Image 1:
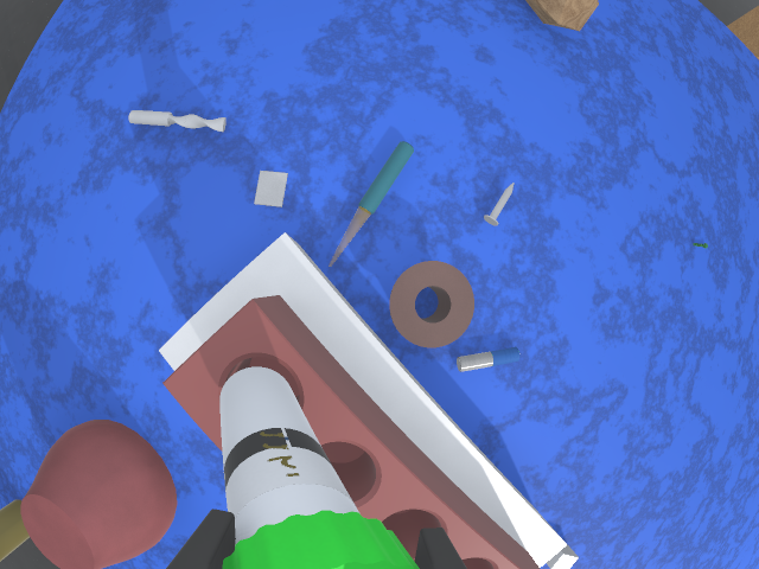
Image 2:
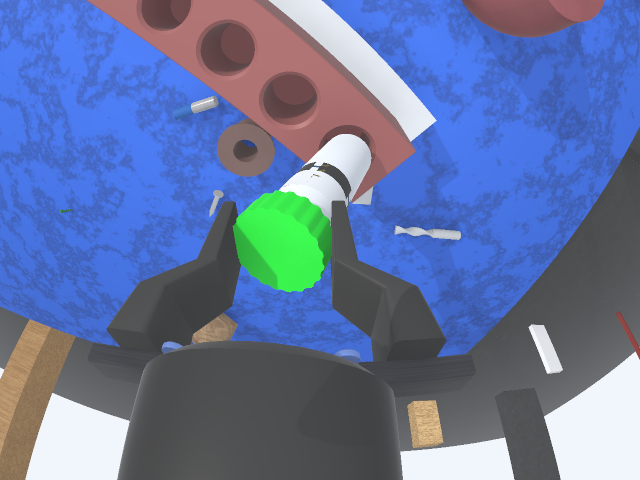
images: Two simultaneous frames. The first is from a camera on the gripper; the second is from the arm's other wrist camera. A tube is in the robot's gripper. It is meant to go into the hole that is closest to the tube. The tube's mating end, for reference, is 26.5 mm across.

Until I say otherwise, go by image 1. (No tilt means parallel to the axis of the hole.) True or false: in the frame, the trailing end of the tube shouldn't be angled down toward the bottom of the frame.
True
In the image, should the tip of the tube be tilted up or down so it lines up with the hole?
down
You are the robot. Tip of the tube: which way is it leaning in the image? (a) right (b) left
b
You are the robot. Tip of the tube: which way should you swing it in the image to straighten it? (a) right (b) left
a
